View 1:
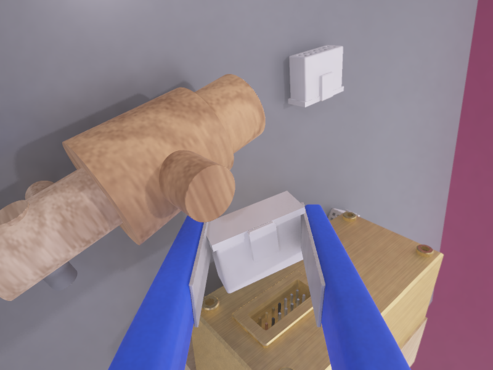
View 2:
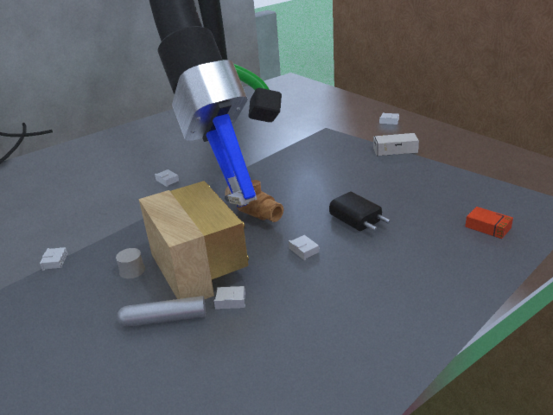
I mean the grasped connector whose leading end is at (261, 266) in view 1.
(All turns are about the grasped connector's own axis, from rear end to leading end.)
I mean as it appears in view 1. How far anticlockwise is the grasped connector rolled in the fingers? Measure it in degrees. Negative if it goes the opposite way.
+25

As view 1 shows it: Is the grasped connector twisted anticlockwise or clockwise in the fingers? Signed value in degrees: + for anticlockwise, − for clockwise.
+25

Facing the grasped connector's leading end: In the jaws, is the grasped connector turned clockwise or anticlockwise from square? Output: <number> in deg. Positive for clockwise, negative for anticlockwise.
+25

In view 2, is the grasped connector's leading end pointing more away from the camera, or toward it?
Toward

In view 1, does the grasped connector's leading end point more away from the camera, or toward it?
Away
